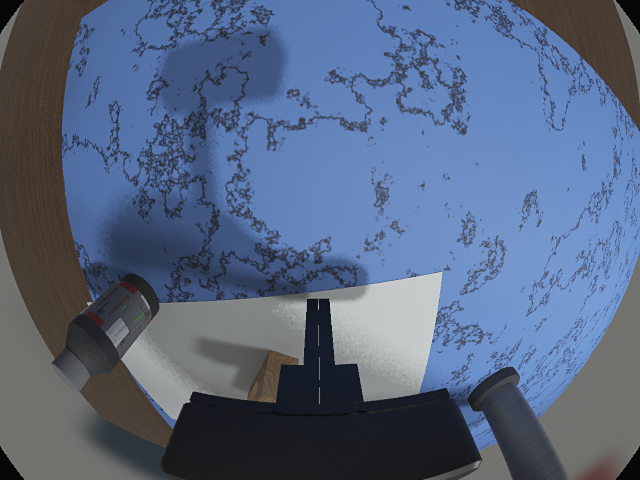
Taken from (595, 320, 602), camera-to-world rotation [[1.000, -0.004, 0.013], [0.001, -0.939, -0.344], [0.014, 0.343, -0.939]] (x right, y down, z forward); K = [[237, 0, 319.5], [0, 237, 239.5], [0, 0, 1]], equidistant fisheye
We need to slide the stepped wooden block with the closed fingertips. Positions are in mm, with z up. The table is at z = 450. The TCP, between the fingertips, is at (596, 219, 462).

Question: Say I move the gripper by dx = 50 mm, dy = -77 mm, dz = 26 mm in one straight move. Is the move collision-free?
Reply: Yes

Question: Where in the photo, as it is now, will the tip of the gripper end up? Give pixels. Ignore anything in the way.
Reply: (377, 391)

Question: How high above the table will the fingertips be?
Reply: 38 mm

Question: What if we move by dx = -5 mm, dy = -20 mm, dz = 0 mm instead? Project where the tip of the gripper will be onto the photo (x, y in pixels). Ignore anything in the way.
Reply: (311, 326)
